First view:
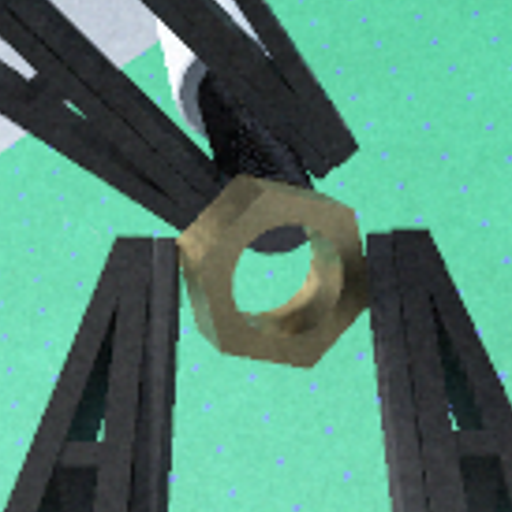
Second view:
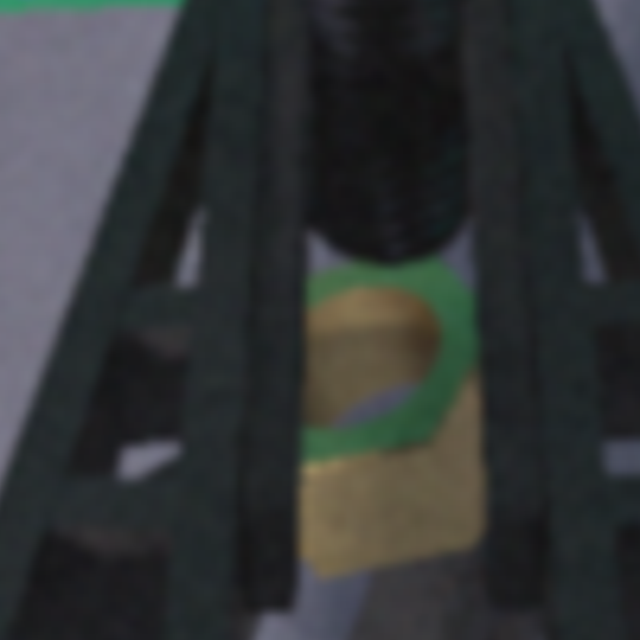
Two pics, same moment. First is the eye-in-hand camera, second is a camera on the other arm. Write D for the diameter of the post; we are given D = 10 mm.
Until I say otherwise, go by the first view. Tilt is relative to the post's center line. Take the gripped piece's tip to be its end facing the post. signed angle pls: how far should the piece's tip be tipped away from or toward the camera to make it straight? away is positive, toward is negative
-11°
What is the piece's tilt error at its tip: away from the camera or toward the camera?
The tip is off by 11° away from the camera.
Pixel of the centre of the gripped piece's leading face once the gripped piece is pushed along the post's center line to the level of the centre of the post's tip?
(246, 216)
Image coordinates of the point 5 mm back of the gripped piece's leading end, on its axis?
(276, 271)
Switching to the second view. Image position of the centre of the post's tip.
(388, 208)
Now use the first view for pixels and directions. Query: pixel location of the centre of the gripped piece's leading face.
(259, 259)
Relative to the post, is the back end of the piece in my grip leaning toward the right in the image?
Yes
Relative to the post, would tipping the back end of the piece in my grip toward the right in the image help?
No
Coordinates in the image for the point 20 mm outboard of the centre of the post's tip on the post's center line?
(309, 313)
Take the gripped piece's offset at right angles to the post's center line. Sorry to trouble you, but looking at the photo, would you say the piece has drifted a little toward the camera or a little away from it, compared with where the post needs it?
toward
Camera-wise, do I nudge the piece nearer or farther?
farther
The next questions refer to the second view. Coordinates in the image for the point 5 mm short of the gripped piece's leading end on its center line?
(378, 414)
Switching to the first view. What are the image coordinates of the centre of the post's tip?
(276, 216)
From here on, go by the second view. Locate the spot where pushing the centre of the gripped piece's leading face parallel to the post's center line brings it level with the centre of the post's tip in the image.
(350, 238)
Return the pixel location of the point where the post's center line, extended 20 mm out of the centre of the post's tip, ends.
(390, 442)
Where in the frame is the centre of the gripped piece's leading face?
(352, 355)
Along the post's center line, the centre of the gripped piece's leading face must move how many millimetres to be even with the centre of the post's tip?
9.6 mm
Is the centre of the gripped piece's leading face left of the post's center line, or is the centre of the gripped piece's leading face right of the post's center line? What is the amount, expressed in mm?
left, 2.2 mm
